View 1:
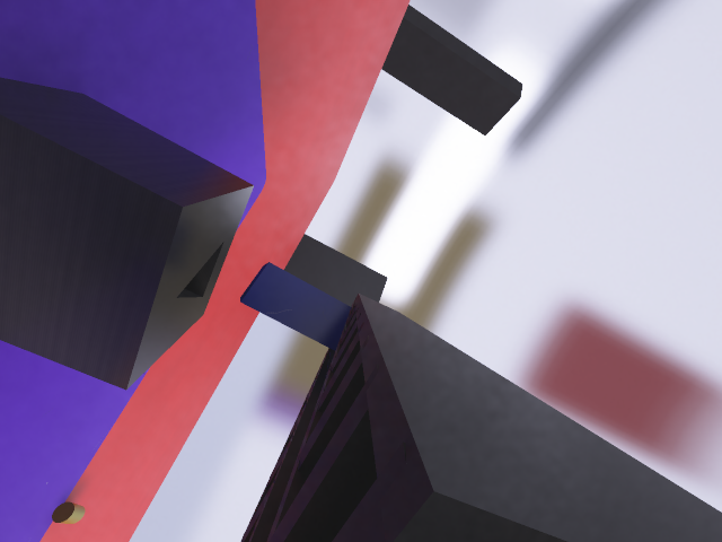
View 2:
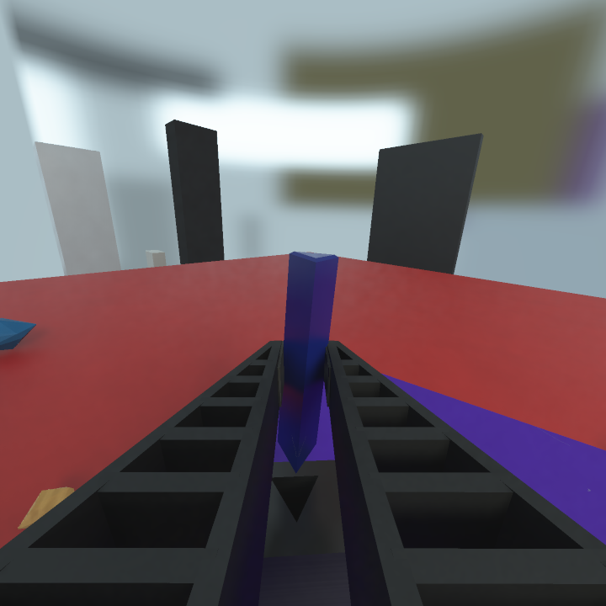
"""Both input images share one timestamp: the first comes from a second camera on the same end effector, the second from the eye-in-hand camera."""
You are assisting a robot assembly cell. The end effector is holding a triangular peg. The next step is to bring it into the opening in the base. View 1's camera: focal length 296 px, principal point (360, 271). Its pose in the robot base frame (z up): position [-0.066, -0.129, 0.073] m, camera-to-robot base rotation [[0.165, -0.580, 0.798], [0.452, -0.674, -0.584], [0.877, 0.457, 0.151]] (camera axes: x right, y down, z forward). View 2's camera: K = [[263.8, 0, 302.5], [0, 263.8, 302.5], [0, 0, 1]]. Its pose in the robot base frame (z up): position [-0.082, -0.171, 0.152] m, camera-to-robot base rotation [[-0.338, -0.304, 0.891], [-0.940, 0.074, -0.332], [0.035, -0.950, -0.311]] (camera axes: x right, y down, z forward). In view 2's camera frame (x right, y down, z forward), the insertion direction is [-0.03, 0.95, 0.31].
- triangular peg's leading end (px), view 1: (249, 287)
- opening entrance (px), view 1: (202, 278)
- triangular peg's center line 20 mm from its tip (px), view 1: (308, 318)
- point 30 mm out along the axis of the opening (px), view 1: (301, 325)
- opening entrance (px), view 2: (295, 490)
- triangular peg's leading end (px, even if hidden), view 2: (296, 453)
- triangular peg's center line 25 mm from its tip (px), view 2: (301, 403)
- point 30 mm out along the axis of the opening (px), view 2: (297, 430)
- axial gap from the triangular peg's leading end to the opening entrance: 11.3 mm
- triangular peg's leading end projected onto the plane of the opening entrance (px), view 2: (295, 474)
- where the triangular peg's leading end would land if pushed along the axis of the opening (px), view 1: (214, 270)

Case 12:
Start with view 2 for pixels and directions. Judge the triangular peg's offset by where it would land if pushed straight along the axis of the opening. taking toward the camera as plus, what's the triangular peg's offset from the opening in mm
-6.8 mm

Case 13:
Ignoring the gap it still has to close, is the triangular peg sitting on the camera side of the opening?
No

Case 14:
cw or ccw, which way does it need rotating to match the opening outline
ccw
